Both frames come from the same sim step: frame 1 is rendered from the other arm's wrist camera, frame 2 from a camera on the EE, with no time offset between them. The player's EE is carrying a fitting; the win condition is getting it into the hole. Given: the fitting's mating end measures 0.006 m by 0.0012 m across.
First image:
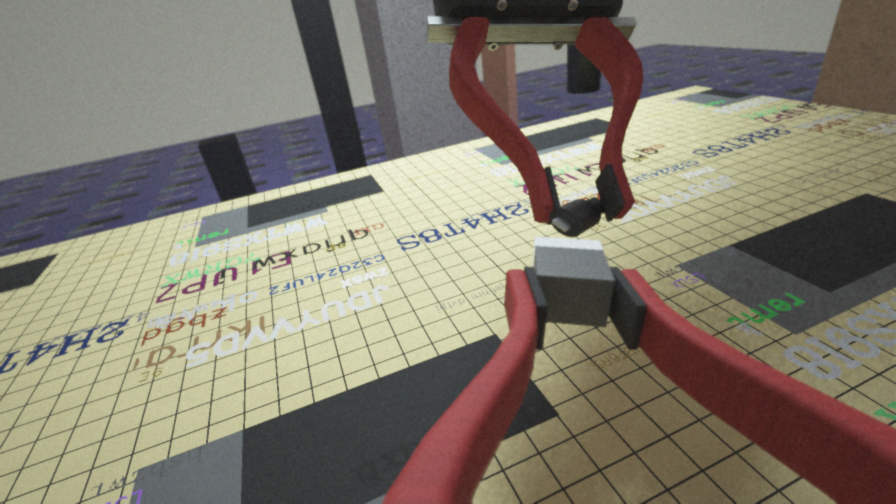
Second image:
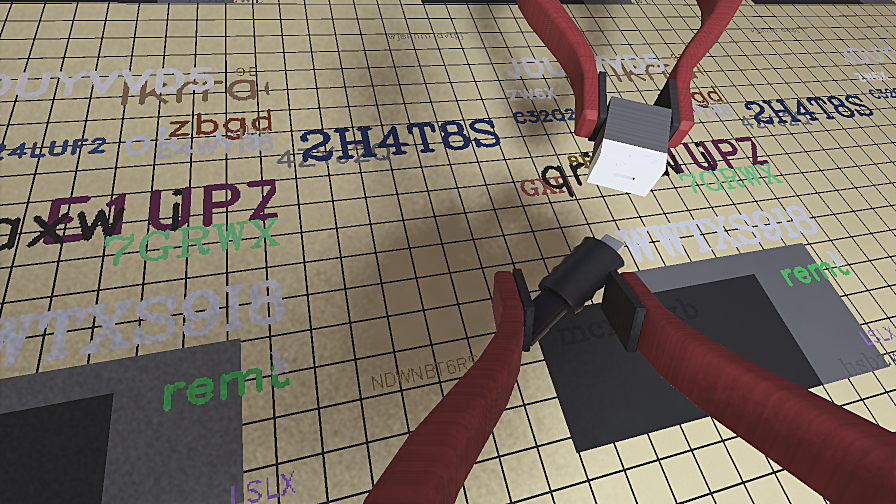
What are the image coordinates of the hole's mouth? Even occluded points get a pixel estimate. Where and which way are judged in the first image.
(564, 259)
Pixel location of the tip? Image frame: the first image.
(558, 226)
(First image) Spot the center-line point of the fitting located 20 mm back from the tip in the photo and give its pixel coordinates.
(581, 213)
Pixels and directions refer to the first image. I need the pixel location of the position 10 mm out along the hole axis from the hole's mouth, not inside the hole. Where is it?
(561, 245)
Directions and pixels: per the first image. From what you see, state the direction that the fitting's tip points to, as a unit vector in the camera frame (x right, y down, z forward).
[-0.62, 0.28, -0.73]
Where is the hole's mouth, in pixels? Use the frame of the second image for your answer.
(623, 176)
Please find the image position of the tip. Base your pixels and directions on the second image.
(615, 239)
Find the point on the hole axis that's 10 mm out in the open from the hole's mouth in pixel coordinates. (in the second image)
(619, 203)
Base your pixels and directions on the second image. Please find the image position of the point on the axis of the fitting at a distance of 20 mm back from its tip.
(567, 287)
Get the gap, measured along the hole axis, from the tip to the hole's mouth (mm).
23.3
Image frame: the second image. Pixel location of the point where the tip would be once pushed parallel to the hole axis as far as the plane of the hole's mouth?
(625, 173)
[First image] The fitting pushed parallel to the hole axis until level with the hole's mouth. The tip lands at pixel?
(564, 255)
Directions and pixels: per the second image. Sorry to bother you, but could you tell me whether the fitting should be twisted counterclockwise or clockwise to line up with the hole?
Clockwise
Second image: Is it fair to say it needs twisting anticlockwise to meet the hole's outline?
No
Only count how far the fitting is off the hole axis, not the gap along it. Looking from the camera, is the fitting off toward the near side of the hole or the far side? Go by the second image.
Near side
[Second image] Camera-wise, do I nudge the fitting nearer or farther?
farther
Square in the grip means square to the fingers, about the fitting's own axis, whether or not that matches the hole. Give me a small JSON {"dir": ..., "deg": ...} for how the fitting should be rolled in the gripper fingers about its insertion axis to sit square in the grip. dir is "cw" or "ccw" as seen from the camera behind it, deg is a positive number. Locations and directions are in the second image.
{"dir": "cw", "deg": 25}
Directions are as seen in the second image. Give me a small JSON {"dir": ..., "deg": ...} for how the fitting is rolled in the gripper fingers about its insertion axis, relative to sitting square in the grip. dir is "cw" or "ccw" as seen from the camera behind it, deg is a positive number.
{"dir": "ccw", "deg": 25}
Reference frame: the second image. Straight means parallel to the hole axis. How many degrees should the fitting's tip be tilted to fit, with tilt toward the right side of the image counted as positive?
-30°
